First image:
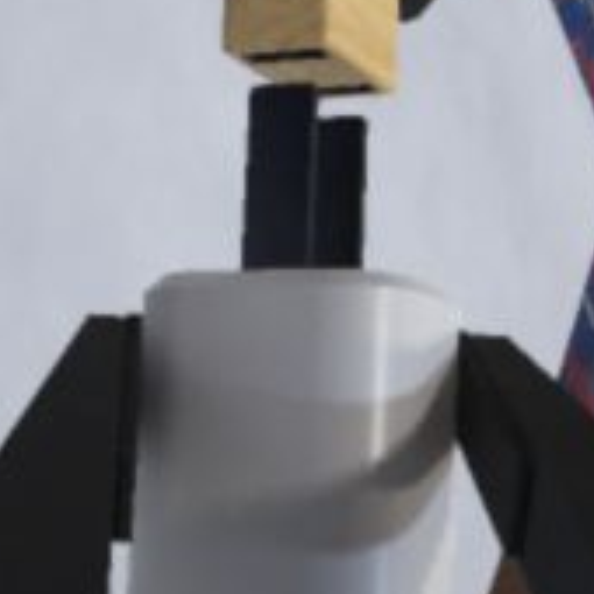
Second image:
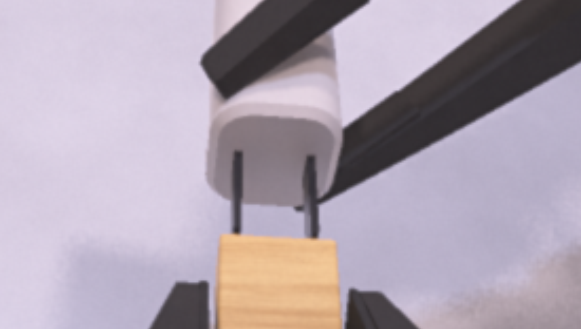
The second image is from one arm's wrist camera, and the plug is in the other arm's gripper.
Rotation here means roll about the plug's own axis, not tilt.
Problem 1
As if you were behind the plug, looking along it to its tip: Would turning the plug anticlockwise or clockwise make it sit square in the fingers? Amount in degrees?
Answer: Clockwise, 29°

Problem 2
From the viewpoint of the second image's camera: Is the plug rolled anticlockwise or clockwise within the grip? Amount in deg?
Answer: Clockwise, 29°
